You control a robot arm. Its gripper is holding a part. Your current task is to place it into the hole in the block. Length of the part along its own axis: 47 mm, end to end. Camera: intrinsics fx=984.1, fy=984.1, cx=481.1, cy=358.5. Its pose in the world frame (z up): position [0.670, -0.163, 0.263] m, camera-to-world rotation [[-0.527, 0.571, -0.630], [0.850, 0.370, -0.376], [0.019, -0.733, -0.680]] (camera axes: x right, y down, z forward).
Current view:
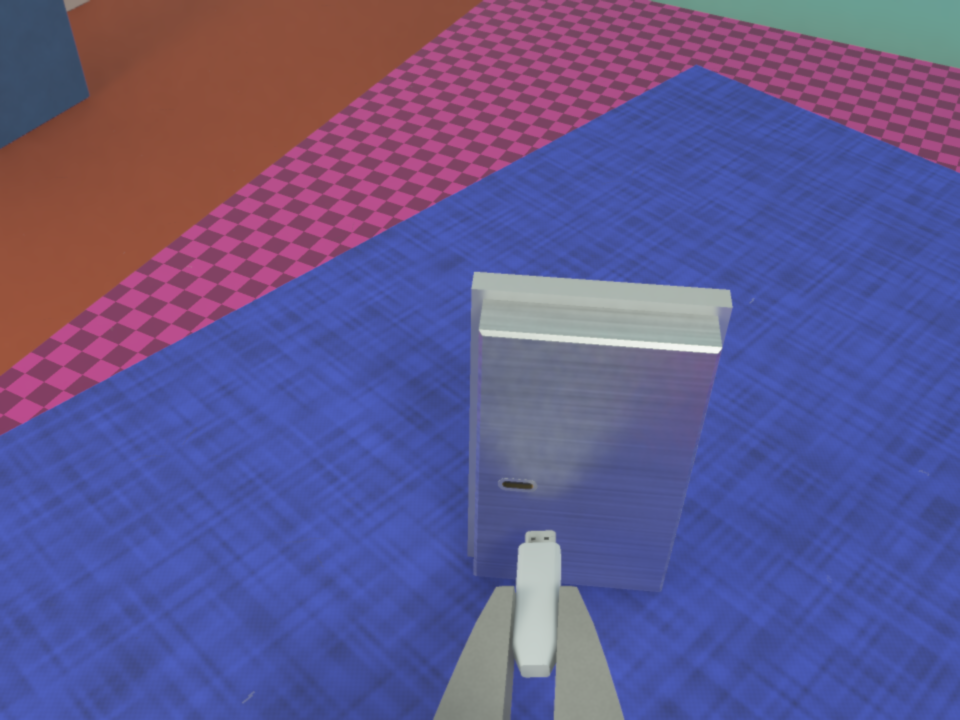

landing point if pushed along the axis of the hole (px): [542, 509]
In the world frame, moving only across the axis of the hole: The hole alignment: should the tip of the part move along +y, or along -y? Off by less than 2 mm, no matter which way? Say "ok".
-y
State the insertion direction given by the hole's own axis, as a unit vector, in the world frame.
[-0.89, -0.45, 0.00]
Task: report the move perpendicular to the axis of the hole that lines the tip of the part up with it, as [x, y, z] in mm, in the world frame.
[3.3, -6.6, 9.8]
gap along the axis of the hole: 8.5 mm
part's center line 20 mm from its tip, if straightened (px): [537, 595]
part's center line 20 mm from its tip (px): [538, 586]
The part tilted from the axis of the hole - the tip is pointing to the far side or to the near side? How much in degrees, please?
10° to the far side
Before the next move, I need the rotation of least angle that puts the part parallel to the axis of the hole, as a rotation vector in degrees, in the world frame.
[-4, 9, 0]
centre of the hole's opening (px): [517, 485]
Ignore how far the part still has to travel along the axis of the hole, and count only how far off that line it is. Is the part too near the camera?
No
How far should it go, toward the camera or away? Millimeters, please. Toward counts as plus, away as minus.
+9.8 mm
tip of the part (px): [540, 533]
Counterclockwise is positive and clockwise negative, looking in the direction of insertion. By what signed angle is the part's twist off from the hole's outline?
+9°
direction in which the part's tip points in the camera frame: [0.08, -0.55, 0.83]
